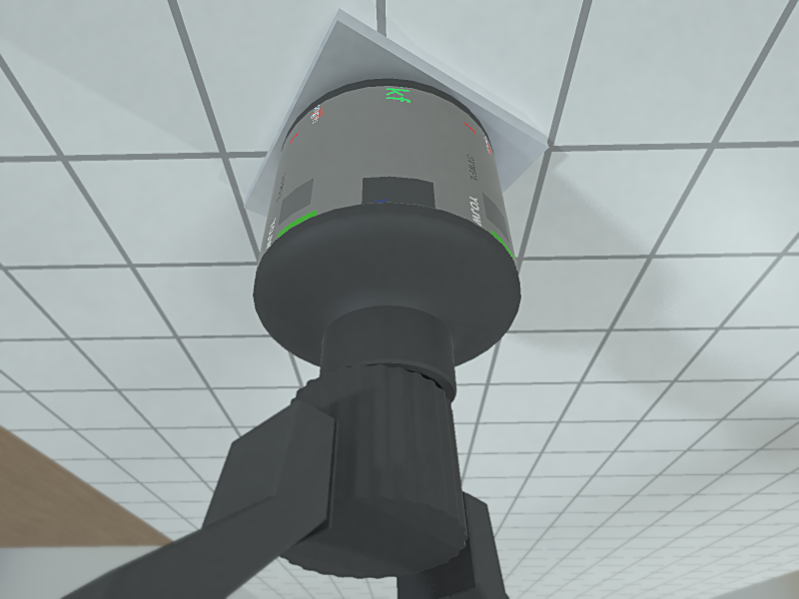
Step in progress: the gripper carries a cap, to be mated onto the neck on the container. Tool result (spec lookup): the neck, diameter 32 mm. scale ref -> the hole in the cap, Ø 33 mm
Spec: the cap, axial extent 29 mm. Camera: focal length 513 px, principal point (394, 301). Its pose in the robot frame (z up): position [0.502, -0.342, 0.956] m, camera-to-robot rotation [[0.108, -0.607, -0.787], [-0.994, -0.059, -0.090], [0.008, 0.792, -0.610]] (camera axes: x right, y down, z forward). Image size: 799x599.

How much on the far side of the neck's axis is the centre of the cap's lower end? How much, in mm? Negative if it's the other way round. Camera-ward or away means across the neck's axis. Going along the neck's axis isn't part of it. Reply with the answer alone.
+3.5
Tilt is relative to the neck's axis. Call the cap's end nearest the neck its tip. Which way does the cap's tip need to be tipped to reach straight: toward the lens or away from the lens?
Toward the lens, by 9°.
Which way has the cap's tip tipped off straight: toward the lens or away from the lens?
Away from the lens, by 9°.
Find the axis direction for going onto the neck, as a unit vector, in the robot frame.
[0.00, 0.00, -1.00]
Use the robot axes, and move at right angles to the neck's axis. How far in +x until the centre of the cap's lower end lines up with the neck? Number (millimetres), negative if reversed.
+3.8
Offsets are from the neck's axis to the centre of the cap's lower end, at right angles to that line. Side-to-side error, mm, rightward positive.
-3.7 mm
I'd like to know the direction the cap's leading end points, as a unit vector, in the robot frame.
[-0.16, -0.01, -0.99]
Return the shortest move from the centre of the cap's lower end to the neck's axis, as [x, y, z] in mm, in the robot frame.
[3.8, -3.4, 0.0]
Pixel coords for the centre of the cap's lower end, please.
(371, 416)
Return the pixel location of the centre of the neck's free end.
(387, 397)
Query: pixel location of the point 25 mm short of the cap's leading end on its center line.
(369, 524)
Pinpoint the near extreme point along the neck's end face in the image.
(388, 363)
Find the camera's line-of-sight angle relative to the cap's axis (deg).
56°
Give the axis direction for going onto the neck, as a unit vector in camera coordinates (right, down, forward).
[-0.01, -0.79, 0.61]
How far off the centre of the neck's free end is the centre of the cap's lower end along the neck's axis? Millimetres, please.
3.3 mm
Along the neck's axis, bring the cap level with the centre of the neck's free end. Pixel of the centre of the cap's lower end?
(371, 404)
